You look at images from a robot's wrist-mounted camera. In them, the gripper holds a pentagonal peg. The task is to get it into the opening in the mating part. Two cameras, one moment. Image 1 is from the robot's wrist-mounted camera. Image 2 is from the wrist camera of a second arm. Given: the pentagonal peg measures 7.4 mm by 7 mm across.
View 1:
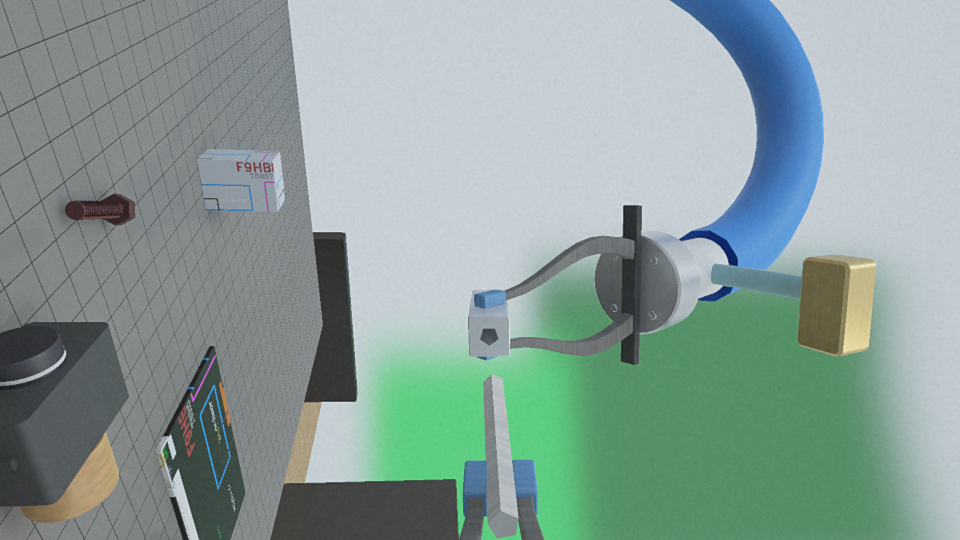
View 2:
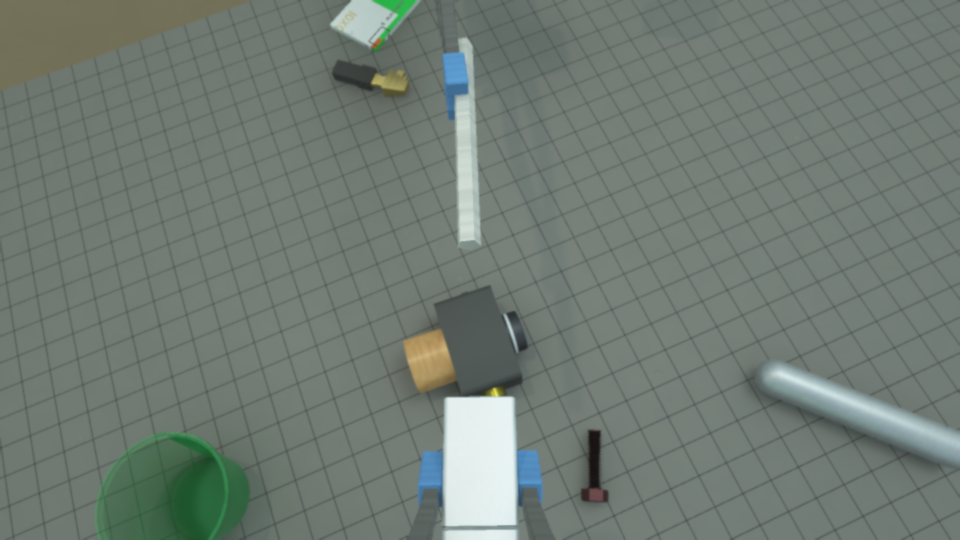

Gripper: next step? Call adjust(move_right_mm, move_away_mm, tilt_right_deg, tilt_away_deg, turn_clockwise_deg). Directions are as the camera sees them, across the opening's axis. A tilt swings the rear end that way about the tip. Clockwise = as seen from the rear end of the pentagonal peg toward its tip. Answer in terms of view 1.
adjust(-1.8, -3.0, -2, -2, -27)
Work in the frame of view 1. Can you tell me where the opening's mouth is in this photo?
(489, 336)
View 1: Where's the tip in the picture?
(493, 383)
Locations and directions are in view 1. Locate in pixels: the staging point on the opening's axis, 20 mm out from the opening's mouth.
(488, 350)
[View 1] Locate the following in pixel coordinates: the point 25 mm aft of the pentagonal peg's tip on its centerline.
(495, 413)
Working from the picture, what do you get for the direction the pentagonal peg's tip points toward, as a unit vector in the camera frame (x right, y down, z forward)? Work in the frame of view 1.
[-0.02, -0.21, 0.98]
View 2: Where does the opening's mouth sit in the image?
(479, 404)
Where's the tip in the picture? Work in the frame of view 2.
(468, 244)
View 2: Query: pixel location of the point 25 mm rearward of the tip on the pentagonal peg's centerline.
(466, 178)
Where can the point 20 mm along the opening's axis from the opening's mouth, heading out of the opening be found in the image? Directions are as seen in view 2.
(479, 337)
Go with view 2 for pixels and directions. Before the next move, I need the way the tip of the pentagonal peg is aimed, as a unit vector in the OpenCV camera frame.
[0.04, 0.91, -0.41]
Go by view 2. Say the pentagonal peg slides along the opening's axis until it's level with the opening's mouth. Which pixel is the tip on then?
(468, 403)
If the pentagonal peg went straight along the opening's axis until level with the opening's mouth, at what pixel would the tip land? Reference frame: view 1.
(493, 342)
